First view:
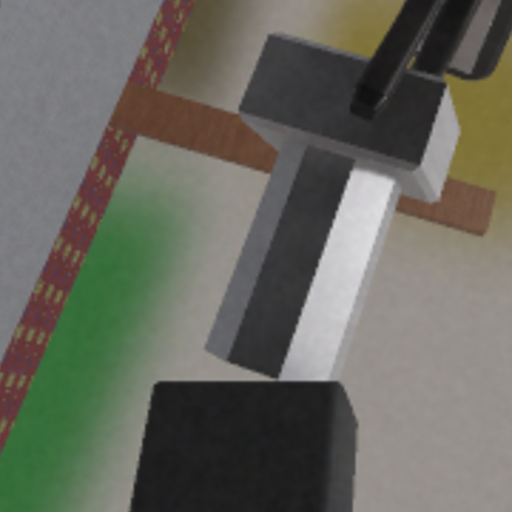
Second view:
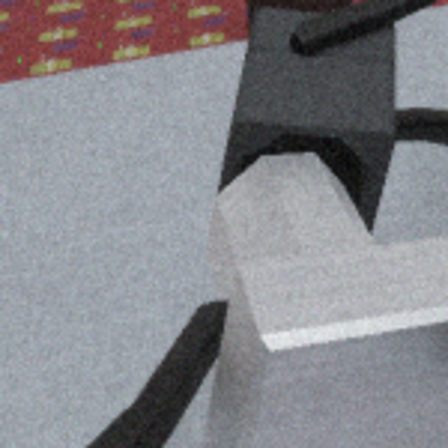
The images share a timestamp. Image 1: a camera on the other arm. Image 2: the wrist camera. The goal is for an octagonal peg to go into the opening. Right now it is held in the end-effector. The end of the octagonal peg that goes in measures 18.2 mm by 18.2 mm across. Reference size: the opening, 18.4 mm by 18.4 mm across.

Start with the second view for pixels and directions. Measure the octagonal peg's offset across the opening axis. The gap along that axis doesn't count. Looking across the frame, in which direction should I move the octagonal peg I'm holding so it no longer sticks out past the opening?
To the right.
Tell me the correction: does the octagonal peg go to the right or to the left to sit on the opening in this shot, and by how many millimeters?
To the right, 3.2 millimeters
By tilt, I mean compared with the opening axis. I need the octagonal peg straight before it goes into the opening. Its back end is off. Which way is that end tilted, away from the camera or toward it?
Toward the camera.
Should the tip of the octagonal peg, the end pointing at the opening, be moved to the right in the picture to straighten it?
Yes
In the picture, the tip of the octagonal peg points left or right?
left
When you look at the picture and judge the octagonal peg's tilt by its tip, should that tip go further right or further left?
The tip should go further right.
